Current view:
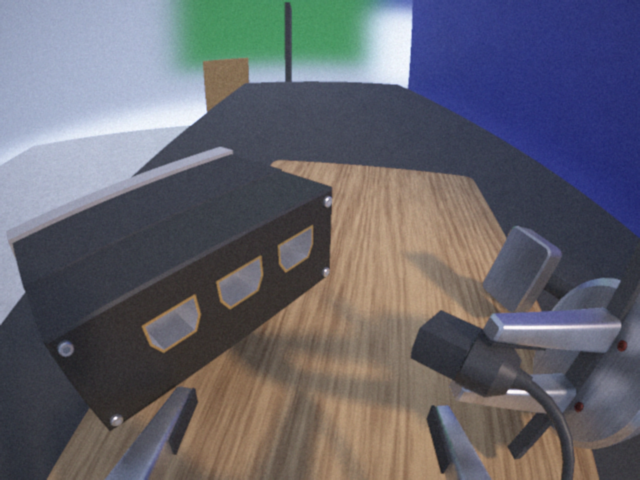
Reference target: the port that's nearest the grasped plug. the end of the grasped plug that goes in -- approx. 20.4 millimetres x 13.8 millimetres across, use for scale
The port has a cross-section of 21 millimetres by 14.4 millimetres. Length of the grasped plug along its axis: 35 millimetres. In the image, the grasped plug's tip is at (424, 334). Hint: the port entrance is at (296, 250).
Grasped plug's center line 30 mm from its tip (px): (500, 371)
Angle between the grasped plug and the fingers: 46.0°
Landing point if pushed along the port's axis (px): (279, 260)
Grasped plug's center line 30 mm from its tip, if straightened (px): (500, 370)

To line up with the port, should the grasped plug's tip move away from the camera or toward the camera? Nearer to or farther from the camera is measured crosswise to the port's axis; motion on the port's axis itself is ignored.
Away

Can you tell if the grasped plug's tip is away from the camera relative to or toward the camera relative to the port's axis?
Toward

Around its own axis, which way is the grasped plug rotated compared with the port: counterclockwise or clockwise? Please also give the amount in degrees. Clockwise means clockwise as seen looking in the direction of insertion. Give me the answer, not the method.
Clockwise, 18.2°

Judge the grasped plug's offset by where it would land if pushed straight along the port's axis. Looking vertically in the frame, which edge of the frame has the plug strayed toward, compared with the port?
The bottom edge

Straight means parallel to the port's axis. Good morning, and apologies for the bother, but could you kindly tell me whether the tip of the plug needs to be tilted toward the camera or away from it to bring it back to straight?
Toward

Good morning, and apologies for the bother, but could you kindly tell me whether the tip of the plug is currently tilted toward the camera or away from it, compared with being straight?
Away
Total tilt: 2.0°
